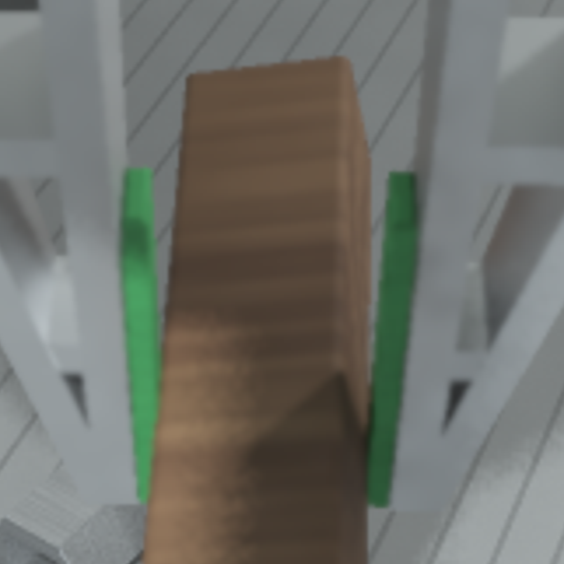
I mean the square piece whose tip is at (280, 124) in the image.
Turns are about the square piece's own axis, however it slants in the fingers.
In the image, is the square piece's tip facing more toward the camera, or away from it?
Away
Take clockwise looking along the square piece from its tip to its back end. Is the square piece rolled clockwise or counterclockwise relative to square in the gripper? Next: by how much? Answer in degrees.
Clockwise, 11 deg
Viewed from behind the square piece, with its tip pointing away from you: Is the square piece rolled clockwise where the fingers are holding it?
No
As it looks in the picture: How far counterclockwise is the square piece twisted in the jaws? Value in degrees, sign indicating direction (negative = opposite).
+11
